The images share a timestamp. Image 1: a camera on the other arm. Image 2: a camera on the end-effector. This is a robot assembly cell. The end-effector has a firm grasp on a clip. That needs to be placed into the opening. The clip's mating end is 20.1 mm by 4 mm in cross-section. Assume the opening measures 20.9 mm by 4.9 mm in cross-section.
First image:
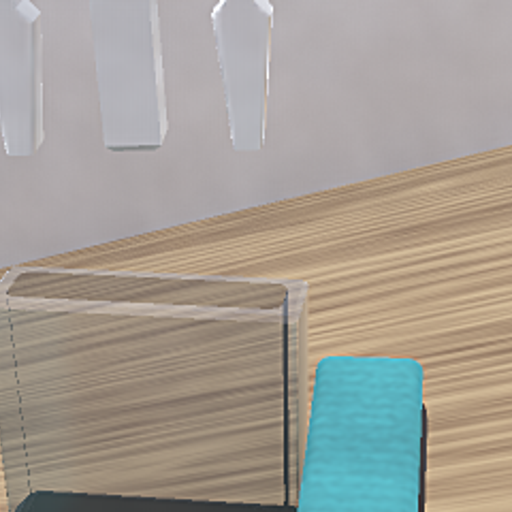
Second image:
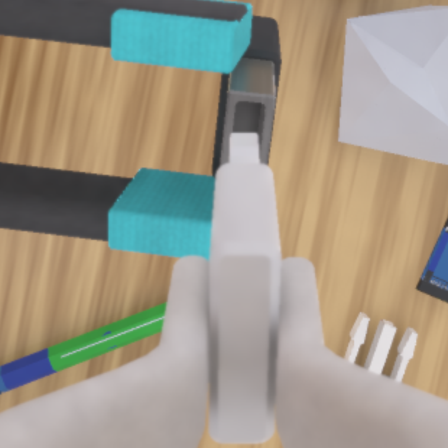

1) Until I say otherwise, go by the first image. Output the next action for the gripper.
Twist the clip 5° clockwise, as seen from its back end. Then slide it straight in.
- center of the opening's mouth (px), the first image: (147, 290)
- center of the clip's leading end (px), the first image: (137, 144)
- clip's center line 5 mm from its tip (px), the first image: (130, 72)
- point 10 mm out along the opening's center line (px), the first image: (139, 158)
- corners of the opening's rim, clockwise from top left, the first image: (21, 271), (289, 284), (280, 309), (3, 296)
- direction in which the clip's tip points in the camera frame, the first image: [0.03, 0.84, 0.54]
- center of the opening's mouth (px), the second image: (243, 162)
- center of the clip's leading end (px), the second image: (242, 189)
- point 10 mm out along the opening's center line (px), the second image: (242, 187)
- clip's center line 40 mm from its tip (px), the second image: (243, 334)
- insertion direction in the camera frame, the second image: [-0.07, -0.36, 0.93]
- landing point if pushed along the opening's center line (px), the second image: (244, 161)
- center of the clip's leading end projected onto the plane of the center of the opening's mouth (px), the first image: (146, 289)
